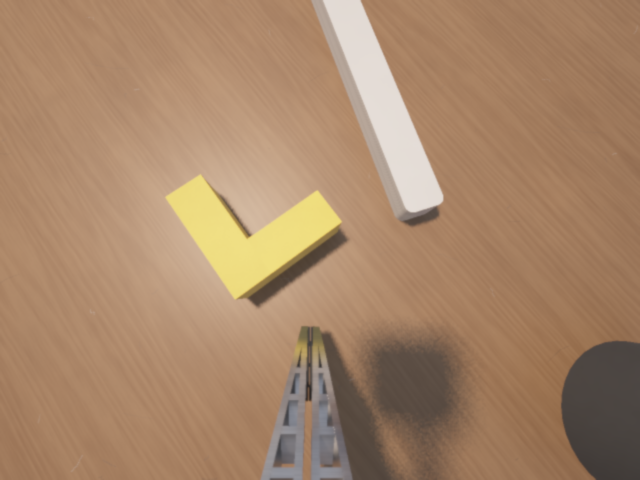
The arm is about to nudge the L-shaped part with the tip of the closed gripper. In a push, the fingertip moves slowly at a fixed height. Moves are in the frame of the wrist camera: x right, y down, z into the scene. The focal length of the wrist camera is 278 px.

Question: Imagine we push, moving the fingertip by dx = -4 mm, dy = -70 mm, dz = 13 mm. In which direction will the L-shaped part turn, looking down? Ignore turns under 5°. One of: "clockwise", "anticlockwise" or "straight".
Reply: anticlockwise

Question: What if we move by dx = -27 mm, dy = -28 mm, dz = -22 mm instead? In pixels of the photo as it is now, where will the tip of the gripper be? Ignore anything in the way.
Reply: [248, 291]

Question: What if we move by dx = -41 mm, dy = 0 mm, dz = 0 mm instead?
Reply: [233, 335]

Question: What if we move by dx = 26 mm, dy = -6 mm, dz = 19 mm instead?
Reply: [354, 314]

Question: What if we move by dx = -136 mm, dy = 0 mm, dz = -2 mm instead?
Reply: [51, 337]

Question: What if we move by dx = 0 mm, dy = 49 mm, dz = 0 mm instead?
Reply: [310, 427]

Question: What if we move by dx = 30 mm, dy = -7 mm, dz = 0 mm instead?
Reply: [366, 322]
